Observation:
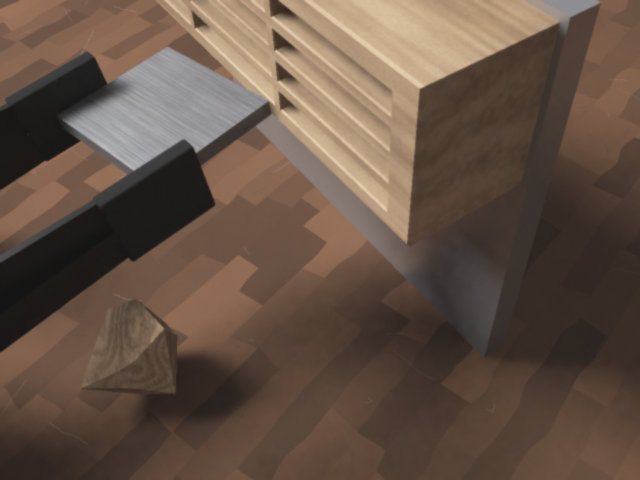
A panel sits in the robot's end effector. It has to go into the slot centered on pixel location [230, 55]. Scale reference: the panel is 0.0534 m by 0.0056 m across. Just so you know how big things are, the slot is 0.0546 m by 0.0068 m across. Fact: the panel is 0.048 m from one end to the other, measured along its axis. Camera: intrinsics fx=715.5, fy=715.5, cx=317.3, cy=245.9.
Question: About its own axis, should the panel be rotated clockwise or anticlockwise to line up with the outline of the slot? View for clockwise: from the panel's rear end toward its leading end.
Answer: clockwise
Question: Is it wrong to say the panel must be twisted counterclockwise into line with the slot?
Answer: Yes
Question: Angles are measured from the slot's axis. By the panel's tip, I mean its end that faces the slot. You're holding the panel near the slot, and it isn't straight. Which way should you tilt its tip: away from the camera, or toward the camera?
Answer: toward
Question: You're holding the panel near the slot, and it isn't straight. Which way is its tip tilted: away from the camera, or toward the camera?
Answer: away
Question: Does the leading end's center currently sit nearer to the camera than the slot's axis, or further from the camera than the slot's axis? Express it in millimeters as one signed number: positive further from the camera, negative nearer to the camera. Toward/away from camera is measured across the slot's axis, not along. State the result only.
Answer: 5.4
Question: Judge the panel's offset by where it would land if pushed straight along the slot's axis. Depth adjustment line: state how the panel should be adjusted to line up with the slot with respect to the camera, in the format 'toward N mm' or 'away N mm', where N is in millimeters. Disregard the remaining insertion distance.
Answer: toward 5.4 mm
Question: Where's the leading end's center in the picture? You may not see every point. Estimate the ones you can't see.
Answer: [217, 78]
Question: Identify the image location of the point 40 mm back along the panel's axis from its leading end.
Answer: [125, 140]
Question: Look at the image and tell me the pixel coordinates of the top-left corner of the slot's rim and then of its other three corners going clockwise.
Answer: [192, 11], [272, 86], [273, 103], [195, 28]
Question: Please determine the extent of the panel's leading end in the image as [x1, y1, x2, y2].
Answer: [168, 46, 271, 114]
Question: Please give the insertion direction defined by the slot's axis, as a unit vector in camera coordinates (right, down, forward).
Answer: [0.83, -0.45, 0.34]
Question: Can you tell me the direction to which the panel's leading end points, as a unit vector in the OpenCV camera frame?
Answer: [0.69, -0.60, 0.42]
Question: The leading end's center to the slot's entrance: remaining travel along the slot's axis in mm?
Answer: 5.9 mm
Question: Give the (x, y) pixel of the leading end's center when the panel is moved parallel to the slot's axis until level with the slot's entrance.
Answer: [232, 72]
